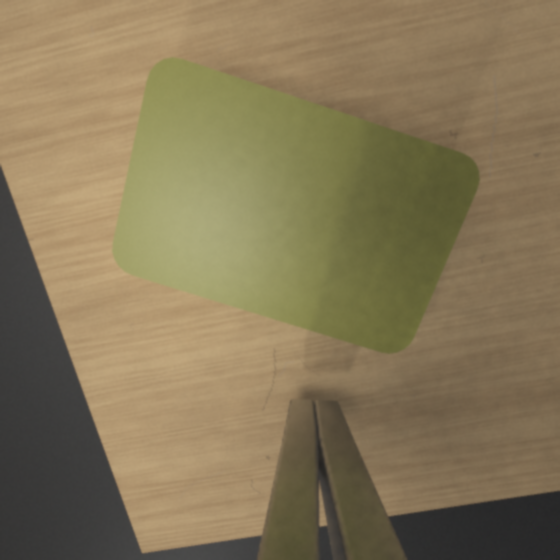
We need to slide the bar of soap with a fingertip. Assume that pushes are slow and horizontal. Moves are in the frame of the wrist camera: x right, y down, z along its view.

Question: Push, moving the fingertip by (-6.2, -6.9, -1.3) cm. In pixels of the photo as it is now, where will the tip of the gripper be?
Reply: (109, 202)

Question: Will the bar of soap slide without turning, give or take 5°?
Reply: No
